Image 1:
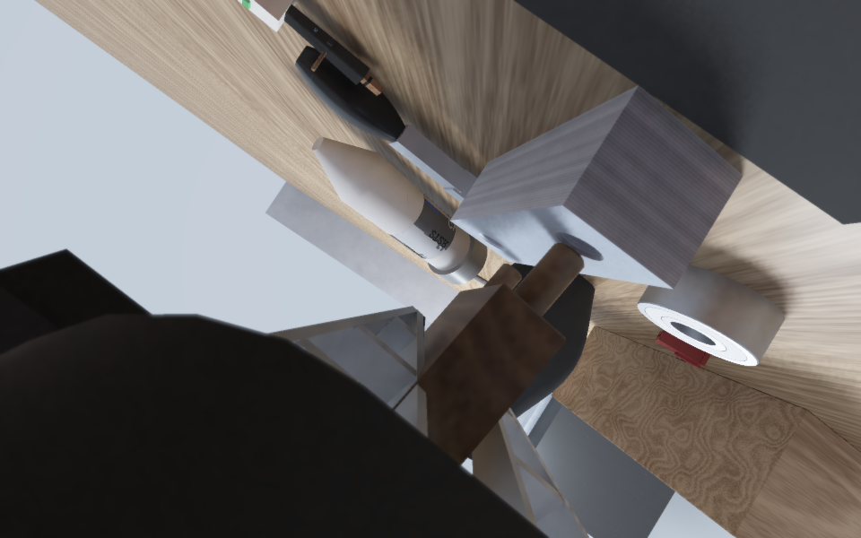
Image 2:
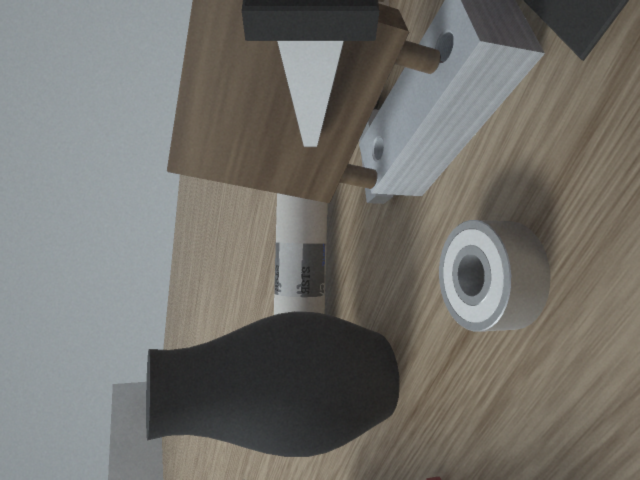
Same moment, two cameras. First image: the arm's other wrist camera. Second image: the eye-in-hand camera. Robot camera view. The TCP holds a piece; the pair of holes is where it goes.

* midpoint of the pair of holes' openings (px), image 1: [525, 243]
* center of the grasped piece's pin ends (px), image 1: [535, 263]
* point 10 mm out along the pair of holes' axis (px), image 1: [502, 280]
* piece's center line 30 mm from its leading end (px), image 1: [454, 356]
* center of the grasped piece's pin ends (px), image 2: [401, 126]
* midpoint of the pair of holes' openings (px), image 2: [407, 103]
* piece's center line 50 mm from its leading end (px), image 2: [250, 89]
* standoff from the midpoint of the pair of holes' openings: 1.6 mm
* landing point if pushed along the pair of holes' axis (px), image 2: [406, 127]
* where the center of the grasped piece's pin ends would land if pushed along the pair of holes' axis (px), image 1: [539, 258]

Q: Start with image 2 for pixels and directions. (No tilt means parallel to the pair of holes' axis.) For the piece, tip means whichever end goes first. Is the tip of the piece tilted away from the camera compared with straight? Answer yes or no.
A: no

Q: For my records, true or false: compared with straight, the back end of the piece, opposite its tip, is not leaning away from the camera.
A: False

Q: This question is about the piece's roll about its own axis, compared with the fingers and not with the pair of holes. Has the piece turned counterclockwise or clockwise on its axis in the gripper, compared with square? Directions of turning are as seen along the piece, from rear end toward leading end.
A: counterclockwise

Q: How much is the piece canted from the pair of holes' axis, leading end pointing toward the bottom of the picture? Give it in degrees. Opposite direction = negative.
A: 6.7

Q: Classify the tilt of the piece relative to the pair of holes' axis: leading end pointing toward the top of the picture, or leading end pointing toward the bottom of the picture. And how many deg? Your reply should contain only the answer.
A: down, 6.7°

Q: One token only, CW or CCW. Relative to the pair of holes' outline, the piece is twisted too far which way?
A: CCW

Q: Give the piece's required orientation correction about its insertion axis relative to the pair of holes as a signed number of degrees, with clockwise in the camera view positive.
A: 12.3°

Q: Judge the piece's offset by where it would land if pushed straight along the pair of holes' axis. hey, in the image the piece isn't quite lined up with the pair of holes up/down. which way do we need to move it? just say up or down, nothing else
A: up

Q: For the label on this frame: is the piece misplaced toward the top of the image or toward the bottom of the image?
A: Bottom
